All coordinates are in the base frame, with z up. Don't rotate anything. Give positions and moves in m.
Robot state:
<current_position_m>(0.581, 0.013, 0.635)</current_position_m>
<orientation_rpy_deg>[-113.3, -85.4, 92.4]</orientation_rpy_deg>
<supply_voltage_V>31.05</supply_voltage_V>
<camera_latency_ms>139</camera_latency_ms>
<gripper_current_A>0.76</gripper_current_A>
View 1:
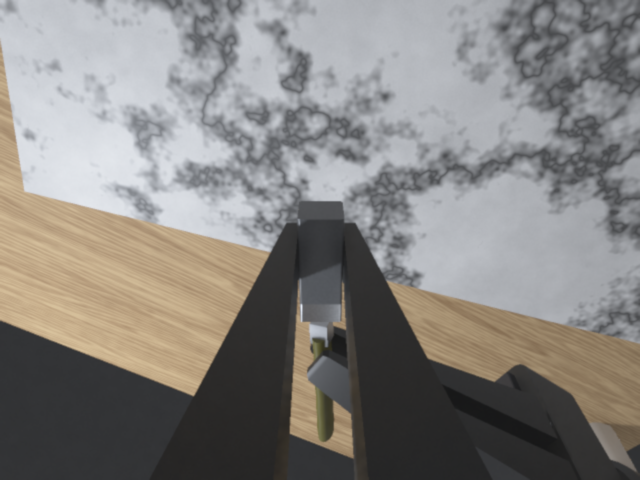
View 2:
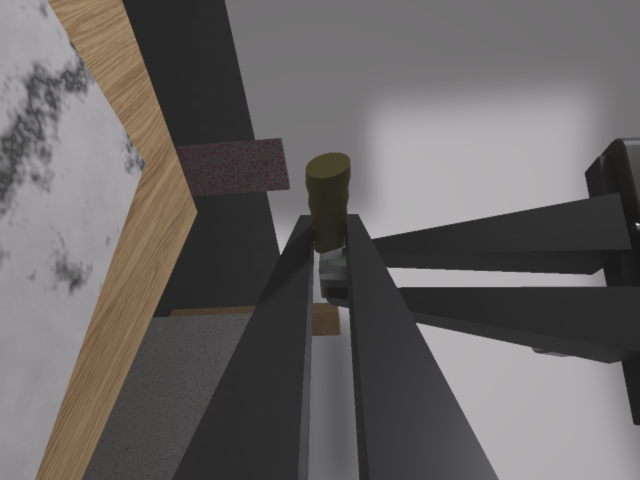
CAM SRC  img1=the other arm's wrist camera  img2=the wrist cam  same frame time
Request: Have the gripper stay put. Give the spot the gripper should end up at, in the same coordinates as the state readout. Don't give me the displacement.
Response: (0.581, 0.013, 0.635)
